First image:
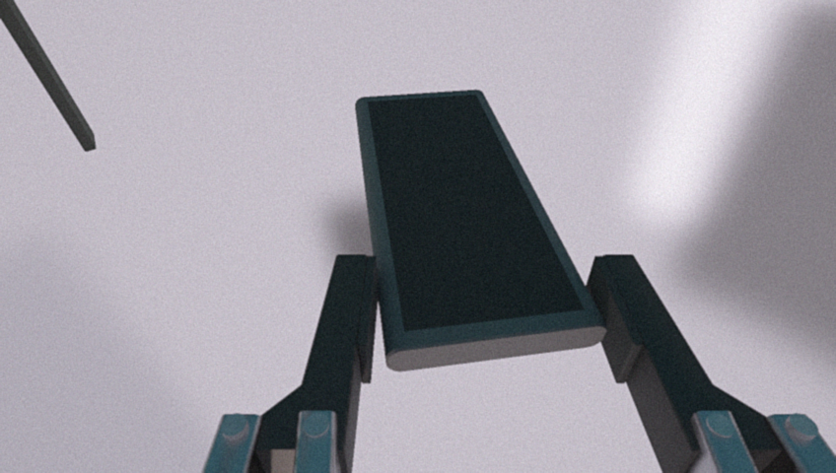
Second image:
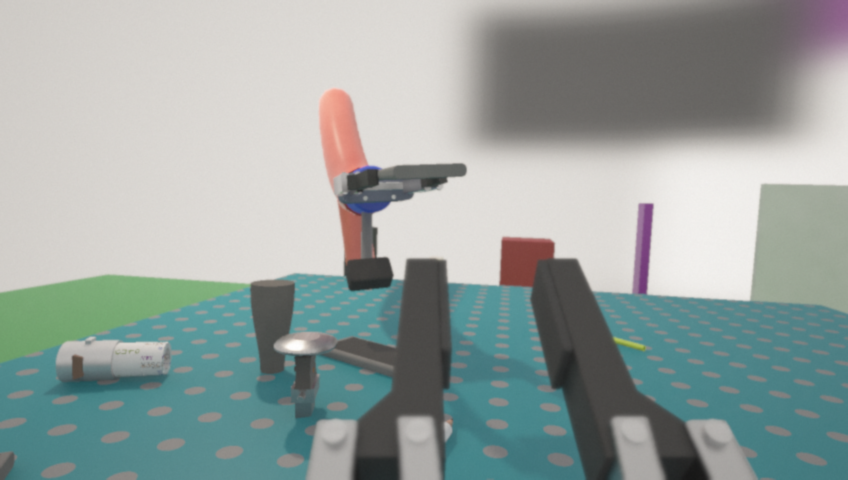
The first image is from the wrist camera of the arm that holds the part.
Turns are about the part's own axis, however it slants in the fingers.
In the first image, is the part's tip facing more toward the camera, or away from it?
away

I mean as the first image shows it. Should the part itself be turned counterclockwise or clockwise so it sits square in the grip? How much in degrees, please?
0 deg

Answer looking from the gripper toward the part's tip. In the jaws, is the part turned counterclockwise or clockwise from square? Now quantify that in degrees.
0 deg

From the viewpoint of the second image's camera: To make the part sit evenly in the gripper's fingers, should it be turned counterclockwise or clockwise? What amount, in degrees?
0 deg
